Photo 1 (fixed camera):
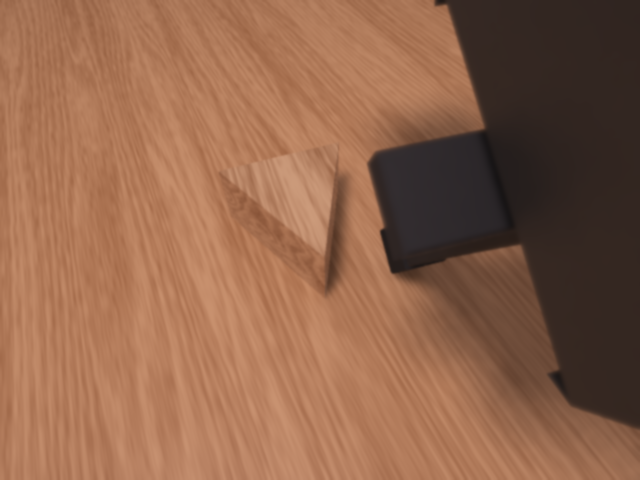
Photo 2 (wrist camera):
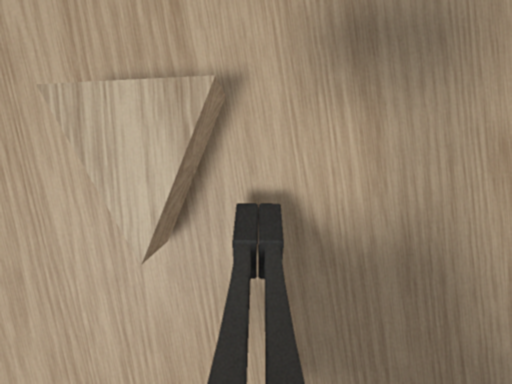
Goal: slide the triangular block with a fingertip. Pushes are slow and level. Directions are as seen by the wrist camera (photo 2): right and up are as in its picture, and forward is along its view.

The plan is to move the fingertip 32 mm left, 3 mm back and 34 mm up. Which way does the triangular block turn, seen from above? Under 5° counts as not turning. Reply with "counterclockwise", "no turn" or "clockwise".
counterclockwise
